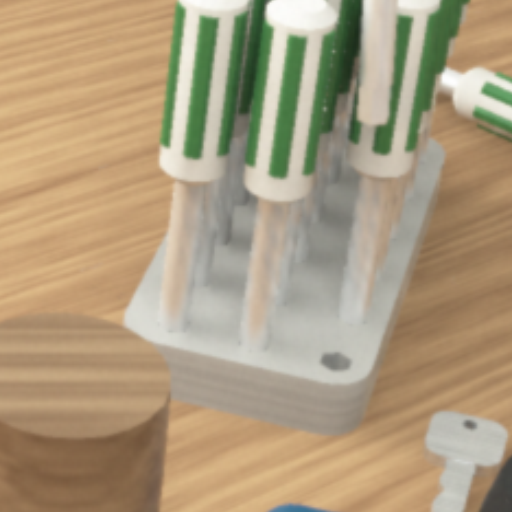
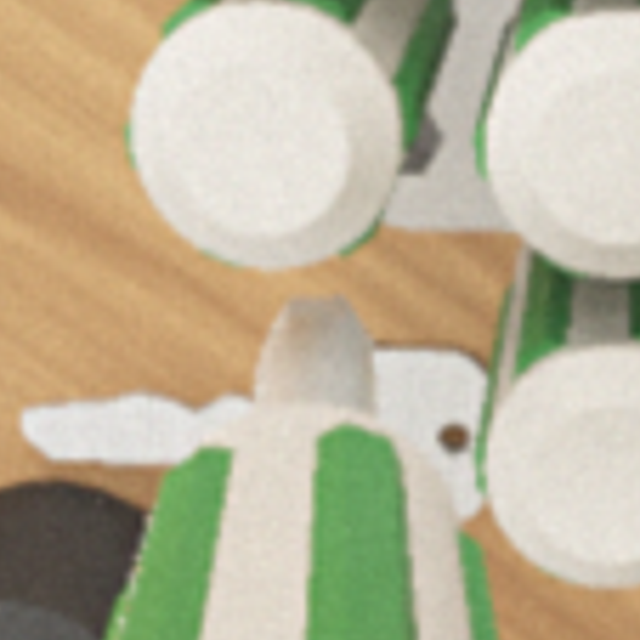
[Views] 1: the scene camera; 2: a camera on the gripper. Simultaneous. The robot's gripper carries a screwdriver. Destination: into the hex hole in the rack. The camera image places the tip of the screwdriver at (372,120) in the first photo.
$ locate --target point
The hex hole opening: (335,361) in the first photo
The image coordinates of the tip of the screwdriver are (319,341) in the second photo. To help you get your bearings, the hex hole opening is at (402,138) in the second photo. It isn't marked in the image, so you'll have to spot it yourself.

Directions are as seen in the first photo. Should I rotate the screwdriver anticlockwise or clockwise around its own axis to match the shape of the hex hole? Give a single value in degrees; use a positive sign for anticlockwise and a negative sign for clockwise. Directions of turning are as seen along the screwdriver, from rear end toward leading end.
-1
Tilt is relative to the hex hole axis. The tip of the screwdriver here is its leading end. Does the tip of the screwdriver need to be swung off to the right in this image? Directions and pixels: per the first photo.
No.
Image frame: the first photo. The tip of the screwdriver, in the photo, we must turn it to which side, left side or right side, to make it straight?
left
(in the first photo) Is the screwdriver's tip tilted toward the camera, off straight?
Yes.
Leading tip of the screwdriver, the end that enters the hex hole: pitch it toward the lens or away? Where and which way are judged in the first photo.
Away
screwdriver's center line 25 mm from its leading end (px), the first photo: (379,24)
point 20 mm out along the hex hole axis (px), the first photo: (346,297)
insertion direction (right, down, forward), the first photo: [-0.12, 0.87, 0.48]
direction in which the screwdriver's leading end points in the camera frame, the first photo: [-0.04, 0.93, 0.36]
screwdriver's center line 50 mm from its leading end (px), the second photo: (309,515)
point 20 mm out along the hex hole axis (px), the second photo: (383,185)
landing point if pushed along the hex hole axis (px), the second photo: (402,131)
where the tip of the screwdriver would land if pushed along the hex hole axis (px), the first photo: (333,361)
